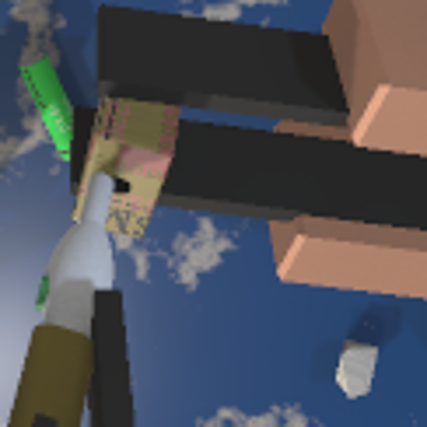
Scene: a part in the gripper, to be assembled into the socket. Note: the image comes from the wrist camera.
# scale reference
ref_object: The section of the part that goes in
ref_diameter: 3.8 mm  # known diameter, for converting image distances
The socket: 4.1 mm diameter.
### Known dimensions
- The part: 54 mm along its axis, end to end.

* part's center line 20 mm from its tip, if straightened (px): (76,296)
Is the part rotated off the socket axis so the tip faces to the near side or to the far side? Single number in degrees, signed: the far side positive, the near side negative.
-2
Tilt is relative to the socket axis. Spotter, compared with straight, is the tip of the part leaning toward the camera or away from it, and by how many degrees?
Toward the camera, 2°
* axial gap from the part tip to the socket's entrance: 0 mm
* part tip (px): (102,180)
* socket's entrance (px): (118,186)
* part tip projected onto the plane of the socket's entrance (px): (102,179)
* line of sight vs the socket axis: 52 deg
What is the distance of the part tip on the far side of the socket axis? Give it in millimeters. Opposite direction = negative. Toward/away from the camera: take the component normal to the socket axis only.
-1
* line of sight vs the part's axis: 54 deg
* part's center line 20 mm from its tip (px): (73,299)
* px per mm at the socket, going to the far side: 4.2
